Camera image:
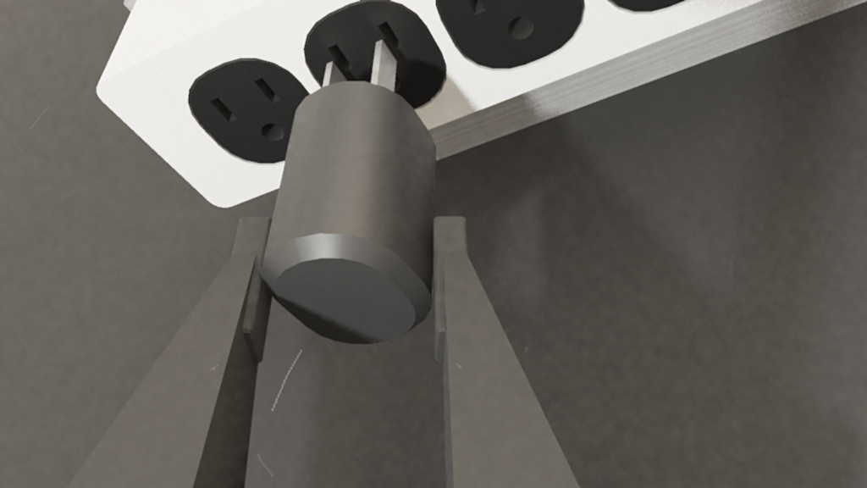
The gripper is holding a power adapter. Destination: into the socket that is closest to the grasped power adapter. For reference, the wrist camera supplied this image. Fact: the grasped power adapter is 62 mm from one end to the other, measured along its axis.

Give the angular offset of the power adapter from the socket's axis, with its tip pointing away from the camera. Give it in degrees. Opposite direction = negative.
-1

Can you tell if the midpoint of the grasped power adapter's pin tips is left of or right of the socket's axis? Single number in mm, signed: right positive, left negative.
-0.4

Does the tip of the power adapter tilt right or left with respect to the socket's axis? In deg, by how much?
2 degrees right

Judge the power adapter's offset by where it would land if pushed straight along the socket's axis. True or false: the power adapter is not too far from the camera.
False

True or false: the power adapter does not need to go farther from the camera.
True

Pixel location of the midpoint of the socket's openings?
[376, 64]

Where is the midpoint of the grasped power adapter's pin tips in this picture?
[373, 78]

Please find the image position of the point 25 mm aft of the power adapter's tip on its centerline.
[364, 155]

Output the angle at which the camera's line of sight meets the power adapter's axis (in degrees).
38

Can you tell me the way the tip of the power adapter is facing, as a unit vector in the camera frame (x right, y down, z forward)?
[0.02, -0.78, 0.63]

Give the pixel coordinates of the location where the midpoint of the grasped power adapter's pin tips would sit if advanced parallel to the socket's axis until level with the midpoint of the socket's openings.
[374, 71]
